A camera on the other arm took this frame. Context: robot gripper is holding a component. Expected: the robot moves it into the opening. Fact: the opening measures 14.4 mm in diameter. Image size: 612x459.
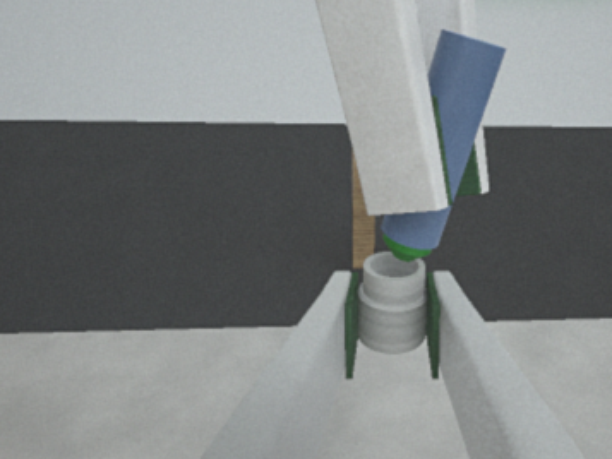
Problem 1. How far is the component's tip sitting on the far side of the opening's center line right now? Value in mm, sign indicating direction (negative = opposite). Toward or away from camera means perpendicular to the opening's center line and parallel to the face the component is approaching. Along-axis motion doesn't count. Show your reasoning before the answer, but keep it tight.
Leading end at [402, 255], opening at [394, 265]
Gap along the axis ≈ 5.2 mm
Pushed straight in, it lands at [402, 272]
Its miss has a component of 6.3 px toward the camera
Scale that way ≈ 1.65 px/mm
Offset = 6.3 / 1.65 = 3.8 mm
Answer: -3.8

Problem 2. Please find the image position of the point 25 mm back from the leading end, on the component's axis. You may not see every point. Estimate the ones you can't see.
[429, 175]

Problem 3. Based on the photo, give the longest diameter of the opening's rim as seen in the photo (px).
49

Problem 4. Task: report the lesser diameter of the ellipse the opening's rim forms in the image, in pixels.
23

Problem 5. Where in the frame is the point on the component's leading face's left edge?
[392, 253]

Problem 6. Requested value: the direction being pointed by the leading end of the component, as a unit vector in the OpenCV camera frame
[-0.27, 0.90, 0.34]

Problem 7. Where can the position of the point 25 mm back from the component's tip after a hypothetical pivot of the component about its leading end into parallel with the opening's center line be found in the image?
[407, 171]

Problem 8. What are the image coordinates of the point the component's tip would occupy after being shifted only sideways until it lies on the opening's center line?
[395, 249]
